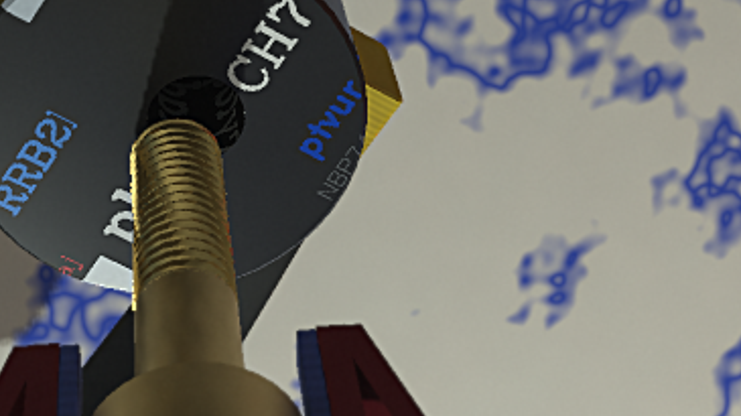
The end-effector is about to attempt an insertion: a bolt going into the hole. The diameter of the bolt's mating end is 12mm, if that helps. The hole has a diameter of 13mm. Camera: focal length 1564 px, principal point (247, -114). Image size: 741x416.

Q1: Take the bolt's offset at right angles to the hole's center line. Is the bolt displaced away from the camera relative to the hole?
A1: Yes

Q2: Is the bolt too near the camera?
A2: No

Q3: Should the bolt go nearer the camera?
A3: Yes

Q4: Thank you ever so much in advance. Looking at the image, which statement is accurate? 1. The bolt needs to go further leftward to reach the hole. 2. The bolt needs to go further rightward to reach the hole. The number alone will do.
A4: 2

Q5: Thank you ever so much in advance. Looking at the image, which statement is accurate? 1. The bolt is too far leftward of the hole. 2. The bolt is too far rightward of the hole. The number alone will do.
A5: 1
